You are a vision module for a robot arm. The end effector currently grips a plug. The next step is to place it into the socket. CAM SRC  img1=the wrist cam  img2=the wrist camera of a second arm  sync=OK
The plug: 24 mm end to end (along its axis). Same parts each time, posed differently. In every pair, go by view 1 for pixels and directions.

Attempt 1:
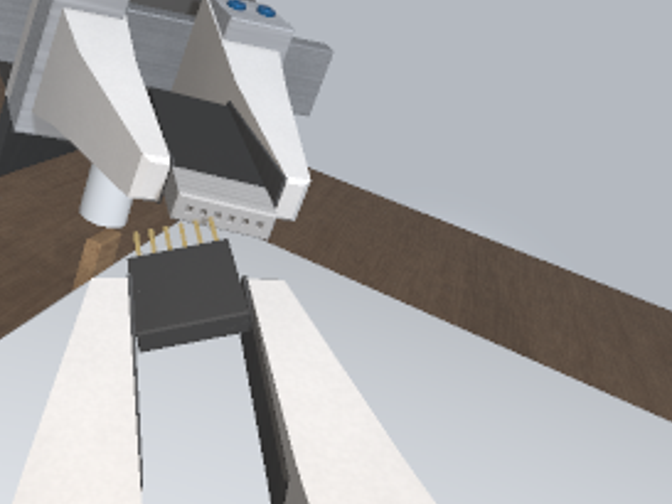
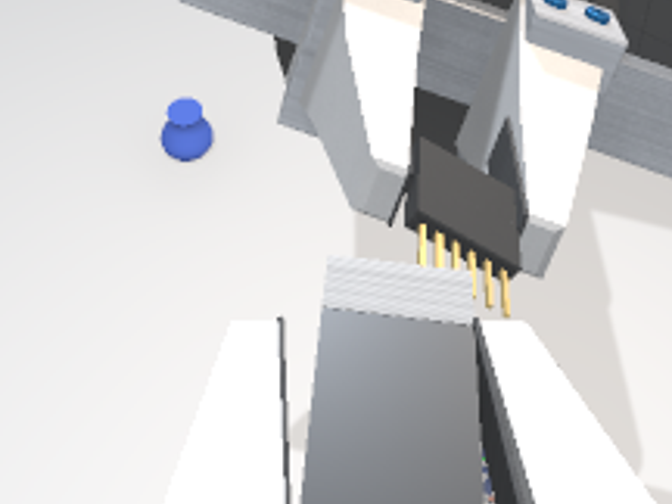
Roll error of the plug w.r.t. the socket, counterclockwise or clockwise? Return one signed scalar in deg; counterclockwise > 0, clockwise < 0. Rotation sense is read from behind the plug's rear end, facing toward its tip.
28
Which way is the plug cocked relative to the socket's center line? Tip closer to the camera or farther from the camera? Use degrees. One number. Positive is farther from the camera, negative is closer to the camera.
-1
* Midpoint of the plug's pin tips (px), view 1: [173, 226]
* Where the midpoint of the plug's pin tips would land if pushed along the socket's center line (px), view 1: [172, 221]

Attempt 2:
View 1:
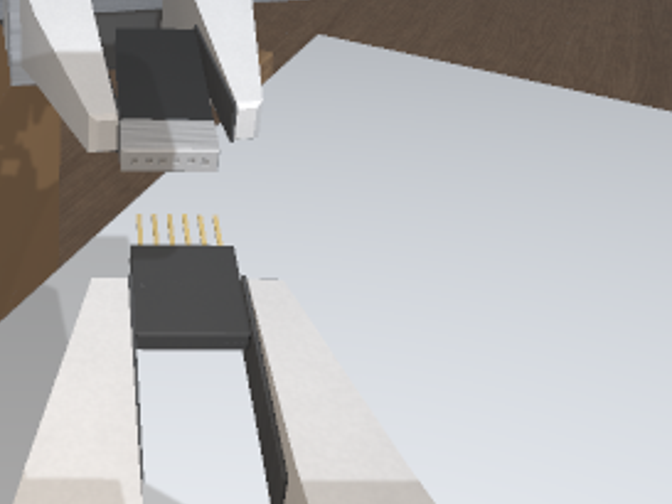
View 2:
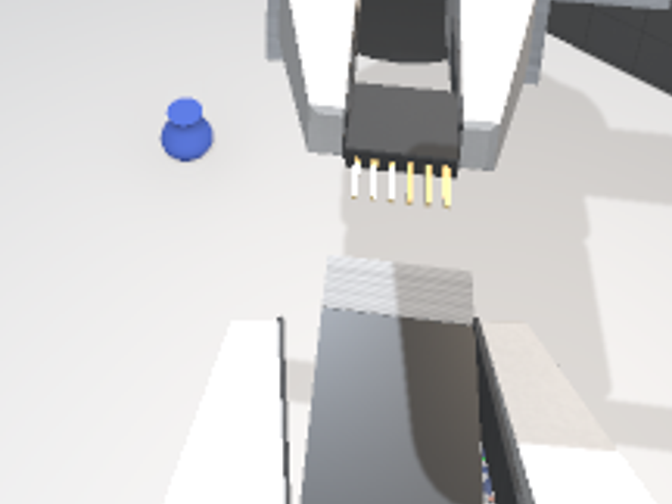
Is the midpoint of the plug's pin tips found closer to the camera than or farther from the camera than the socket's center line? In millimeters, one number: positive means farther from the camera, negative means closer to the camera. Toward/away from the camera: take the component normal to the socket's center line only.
0.0
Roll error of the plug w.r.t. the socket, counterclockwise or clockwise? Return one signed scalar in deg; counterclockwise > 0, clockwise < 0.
0
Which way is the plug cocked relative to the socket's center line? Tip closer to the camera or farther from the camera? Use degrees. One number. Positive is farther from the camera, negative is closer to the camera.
0
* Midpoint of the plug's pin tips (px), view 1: [176, 216]
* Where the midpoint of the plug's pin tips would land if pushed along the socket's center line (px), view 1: [170, 161]

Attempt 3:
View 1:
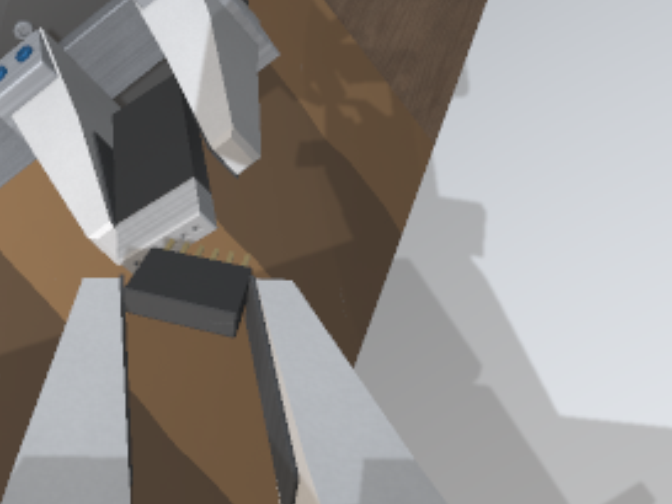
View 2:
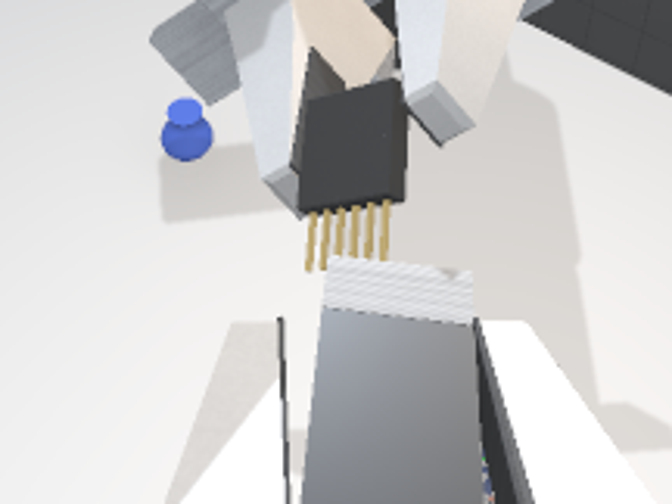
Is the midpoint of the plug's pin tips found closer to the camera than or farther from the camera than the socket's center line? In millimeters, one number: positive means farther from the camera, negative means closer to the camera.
-1.4
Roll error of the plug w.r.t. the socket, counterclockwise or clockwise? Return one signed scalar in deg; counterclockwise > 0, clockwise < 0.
-40
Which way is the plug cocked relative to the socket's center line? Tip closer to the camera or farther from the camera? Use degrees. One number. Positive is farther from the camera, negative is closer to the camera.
27
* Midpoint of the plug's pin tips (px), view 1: [209, 249]
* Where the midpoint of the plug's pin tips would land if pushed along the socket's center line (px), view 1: [207, 235]

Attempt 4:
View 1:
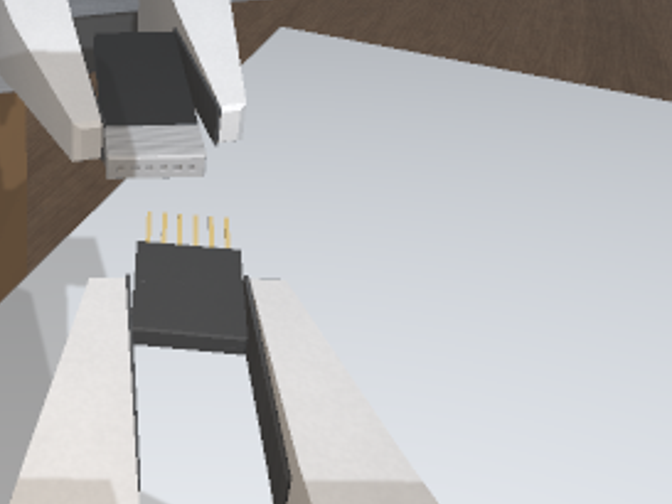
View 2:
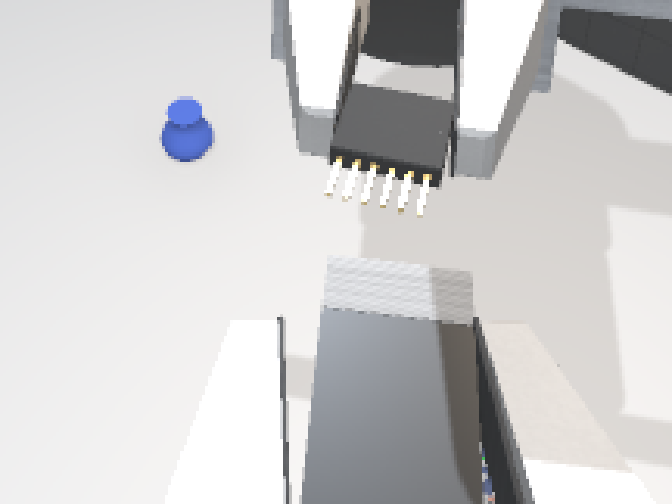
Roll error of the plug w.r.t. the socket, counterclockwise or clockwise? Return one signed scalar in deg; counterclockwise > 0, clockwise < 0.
0
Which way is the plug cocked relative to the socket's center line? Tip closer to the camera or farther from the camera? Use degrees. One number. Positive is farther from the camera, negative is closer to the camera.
2
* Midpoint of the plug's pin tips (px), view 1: [187, 216]
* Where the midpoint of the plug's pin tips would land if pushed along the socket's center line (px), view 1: [177, 167]

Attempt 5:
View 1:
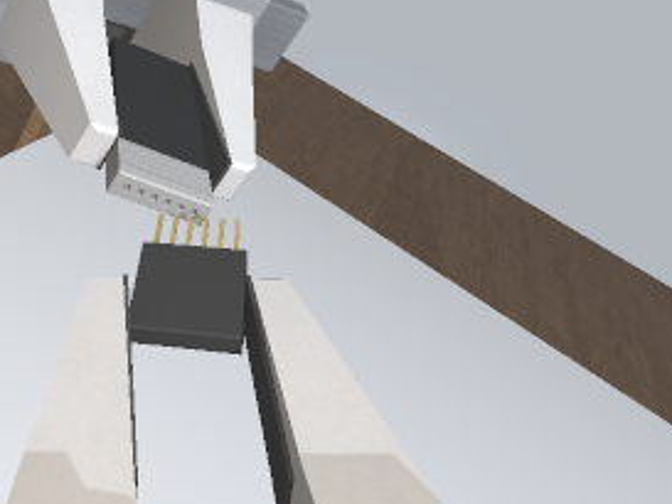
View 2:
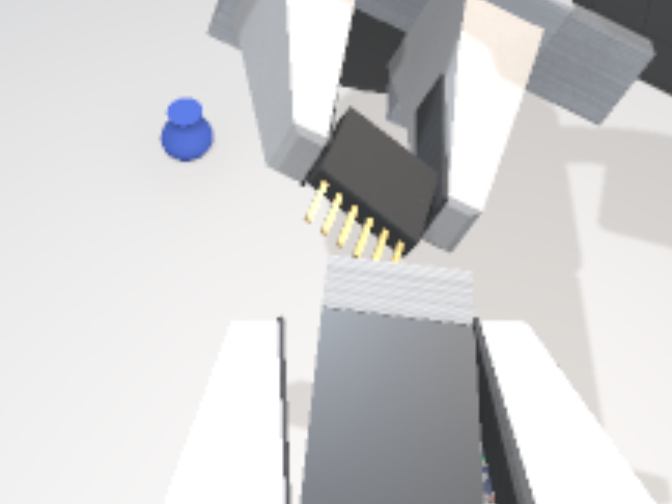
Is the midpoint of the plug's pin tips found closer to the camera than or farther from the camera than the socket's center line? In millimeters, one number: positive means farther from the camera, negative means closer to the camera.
2.8
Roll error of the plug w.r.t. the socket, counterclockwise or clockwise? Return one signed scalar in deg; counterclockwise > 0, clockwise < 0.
31
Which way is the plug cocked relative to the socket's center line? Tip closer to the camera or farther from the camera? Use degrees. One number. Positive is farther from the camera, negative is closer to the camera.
2
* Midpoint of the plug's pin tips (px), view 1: [199, 218]
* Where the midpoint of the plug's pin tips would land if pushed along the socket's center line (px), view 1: [197, 208]

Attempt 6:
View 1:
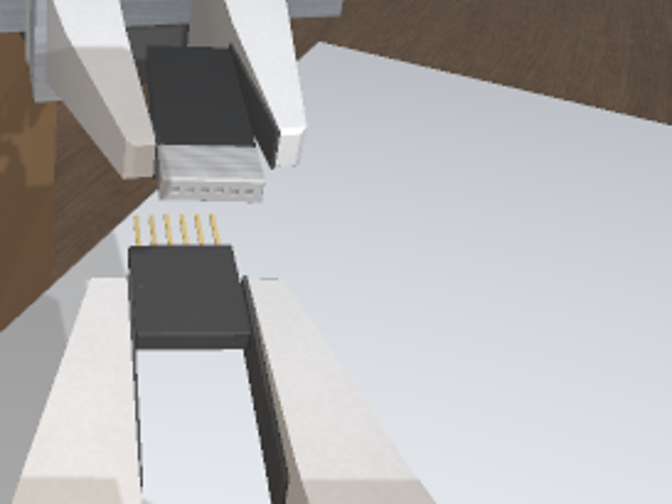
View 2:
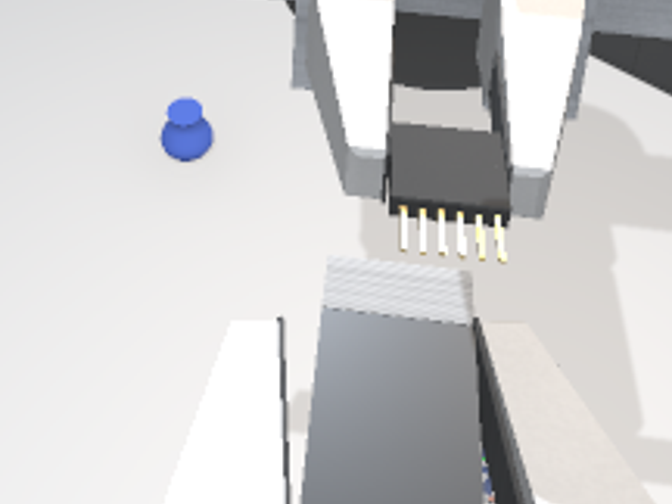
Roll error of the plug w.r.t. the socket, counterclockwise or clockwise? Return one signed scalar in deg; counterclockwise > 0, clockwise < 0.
1
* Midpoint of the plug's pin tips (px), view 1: [173, 216]
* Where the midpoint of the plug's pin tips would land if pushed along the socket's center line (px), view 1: [171, 193]
